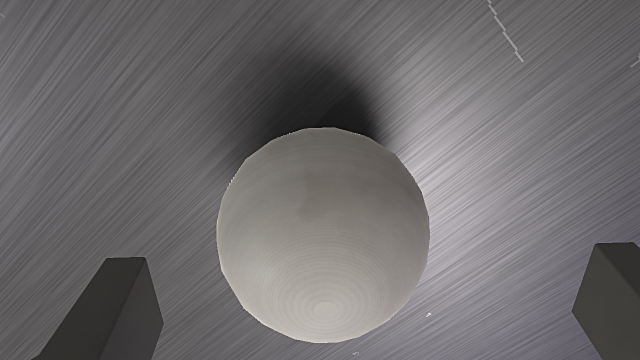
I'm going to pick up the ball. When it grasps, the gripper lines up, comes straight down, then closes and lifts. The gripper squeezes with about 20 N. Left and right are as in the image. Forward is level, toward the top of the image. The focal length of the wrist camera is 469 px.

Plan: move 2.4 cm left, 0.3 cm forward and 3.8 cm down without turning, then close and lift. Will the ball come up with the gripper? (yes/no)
no

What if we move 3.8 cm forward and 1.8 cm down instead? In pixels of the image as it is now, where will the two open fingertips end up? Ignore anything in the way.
(147, 99) and (591, 86)

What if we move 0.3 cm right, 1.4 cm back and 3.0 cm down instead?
(204, 254) and (526, 244)
